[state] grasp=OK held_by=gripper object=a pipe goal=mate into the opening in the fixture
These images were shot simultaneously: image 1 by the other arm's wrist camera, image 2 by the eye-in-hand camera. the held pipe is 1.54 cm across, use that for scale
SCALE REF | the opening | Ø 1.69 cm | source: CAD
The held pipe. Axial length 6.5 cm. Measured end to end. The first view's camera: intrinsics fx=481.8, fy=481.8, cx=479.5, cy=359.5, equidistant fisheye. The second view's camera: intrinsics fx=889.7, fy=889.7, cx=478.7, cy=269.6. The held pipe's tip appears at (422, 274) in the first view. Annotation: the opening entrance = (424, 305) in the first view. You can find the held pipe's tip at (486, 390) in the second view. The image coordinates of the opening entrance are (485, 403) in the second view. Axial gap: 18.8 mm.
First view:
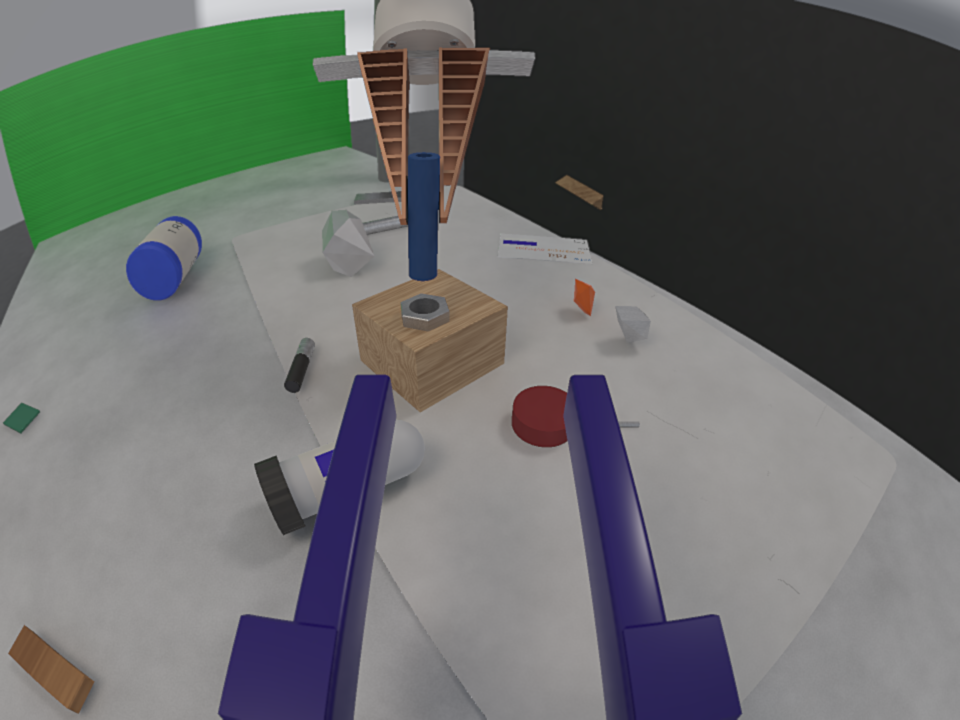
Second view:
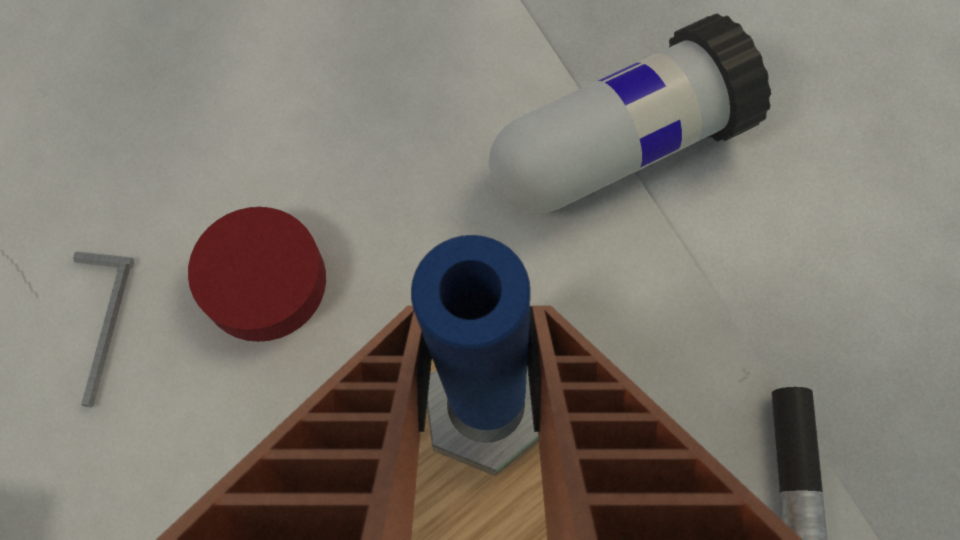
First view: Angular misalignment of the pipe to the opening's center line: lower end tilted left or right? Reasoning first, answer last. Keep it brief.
Lower end at (422, 274)
50 mm back along its center line: (423, 184)
If it were straight, that would be at (419, 184)
The difference has a component of 4.2 px right
At about 2.07 px/mm, that's 4.2 / 2.07 = 2.0 mm
Its tail end leans asin(2.0 / 50) = 2° that way, so its lower end points left
Final answer: left
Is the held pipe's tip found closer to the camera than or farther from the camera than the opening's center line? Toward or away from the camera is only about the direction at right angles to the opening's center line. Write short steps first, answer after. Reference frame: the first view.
Lower end at (422, 274), opening at (424, 305)
Gap along the axis ≈ 18.8 mm
Pushed straight in, it lands at (424, 304)
Its miss has a component of 1.2 px farther from the camera
Scale that way ≈ 0.94 px/mm
Offset = 1.2 / 0.94 = 1.3 mm
Final answer: farther
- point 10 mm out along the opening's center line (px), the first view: (423, 290)
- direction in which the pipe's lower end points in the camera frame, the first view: [-0.06, 0.80, 0.60]
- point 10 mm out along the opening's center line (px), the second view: (486, 393)
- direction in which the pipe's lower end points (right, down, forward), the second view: [0.04, 0.33, 0.94]
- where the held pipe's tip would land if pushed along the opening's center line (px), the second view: (485, 409)
